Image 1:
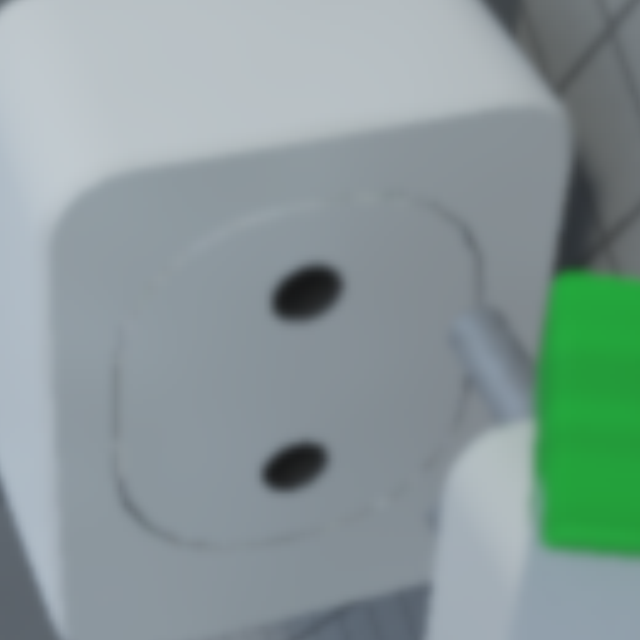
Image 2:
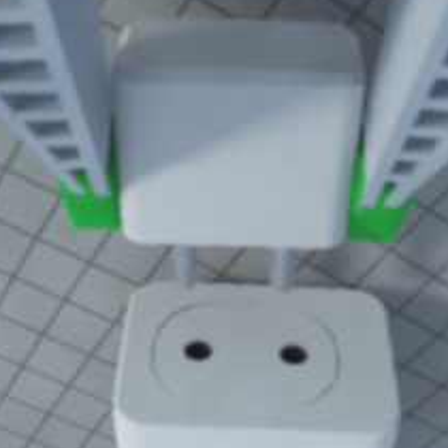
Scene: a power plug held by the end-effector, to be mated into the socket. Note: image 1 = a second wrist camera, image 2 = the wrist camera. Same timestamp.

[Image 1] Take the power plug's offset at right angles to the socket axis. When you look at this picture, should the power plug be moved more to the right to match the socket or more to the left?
left
